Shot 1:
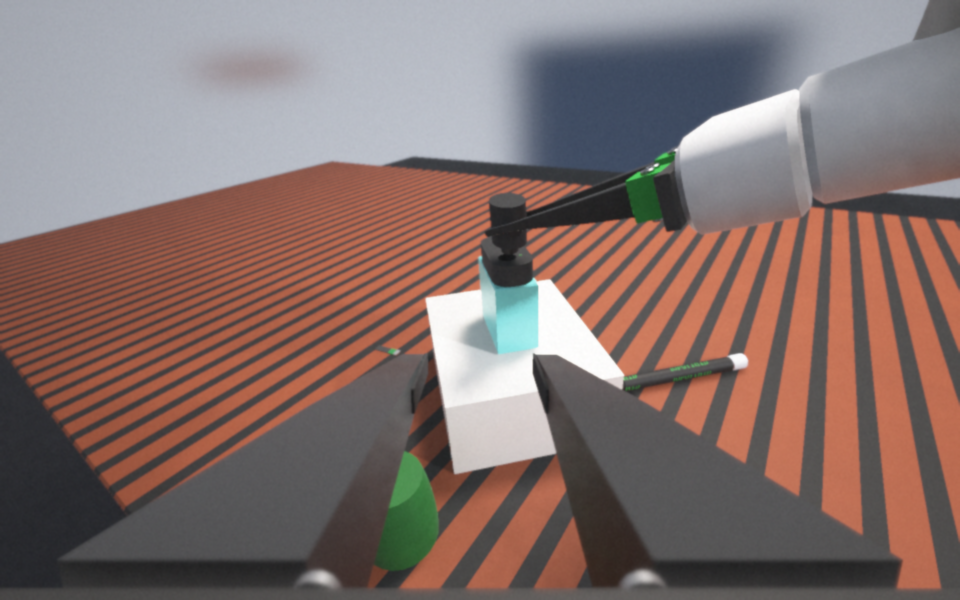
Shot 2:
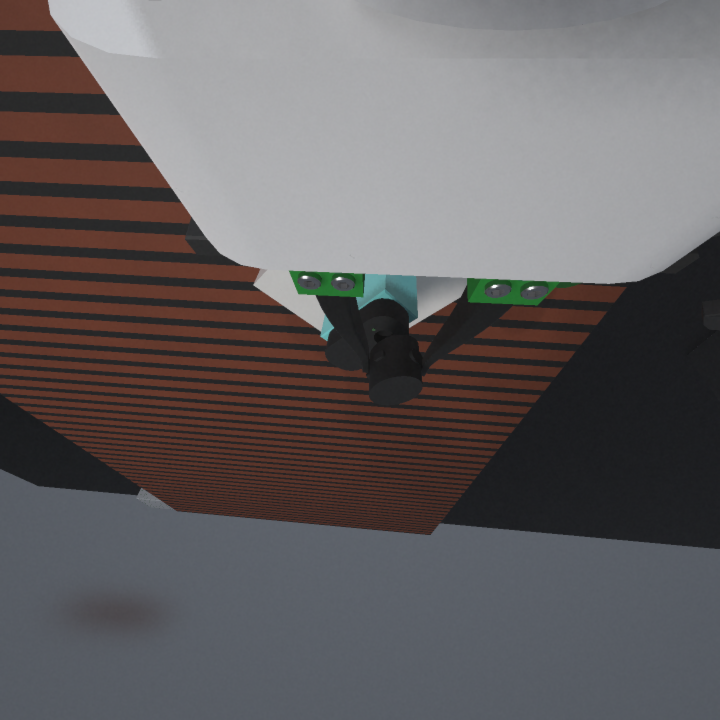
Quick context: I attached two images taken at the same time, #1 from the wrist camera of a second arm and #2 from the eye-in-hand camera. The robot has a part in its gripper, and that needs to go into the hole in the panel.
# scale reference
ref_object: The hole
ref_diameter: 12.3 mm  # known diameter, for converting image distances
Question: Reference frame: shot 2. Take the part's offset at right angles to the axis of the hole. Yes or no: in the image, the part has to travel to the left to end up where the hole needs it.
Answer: Yes

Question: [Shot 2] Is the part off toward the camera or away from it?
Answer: toward

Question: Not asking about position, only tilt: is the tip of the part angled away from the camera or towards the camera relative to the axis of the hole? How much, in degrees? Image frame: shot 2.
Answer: 0 degrees

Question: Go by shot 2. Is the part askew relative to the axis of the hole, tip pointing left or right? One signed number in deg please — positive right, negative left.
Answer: -2

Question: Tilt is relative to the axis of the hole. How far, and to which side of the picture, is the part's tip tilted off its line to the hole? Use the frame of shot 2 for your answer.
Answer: 2° to the left
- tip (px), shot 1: [509, 251]
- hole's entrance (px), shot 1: [507, 257]
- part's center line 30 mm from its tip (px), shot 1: [507, 204]
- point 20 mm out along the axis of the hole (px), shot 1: [506, 227]
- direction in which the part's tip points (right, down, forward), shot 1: [0.09, 0.86, 0.51]
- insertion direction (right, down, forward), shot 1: [0.07, 0.87, 0.48]
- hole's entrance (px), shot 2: [384, 337]
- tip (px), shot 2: [393, 341]
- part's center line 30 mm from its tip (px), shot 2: [394, 386]
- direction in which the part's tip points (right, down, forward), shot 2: [0.04, -0.77, 0.63]
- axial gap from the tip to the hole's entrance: 7.2 mm
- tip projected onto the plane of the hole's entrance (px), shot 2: [393, 331]
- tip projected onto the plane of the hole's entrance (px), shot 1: [510, 261]

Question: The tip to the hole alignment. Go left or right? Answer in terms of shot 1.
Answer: left

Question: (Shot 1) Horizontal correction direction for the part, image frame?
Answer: left
